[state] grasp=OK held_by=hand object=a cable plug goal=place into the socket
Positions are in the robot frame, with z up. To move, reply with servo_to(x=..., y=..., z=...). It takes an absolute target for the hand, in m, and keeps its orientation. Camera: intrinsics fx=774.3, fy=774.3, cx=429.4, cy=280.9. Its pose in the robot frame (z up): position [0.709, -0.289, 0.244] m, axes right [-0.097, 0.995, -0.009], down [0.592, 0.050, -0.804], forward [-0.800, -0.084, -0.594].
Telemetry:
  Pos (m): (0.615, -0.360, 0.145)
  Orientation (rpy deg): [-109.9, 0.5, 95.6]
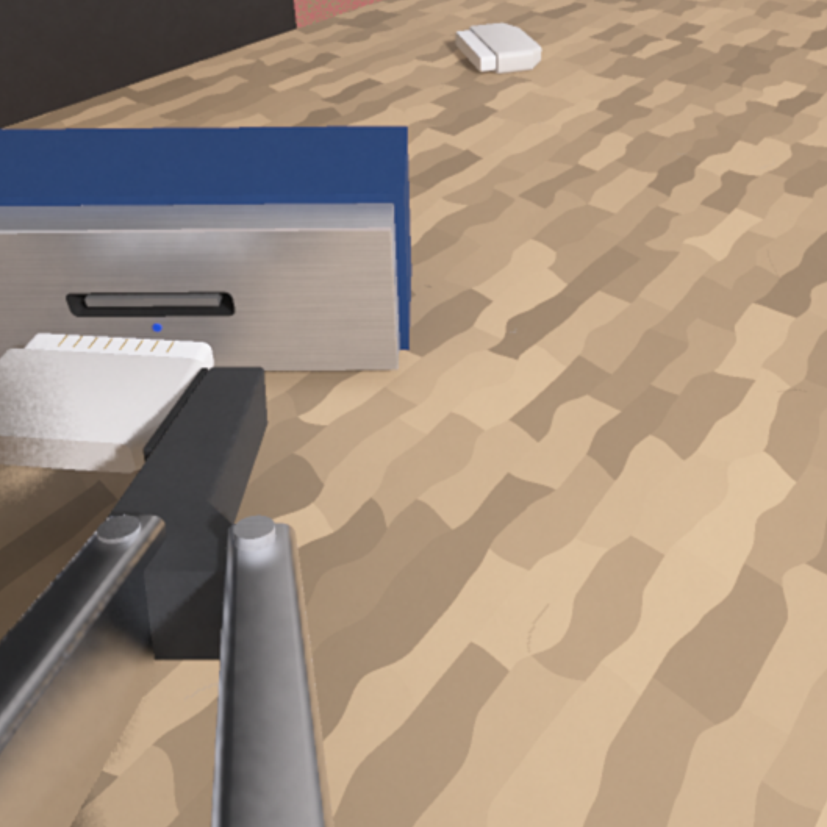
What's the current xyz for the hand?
(0.615, -0.360, 0.145)
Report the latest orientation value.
[-109.9, 0.5, 95.6]
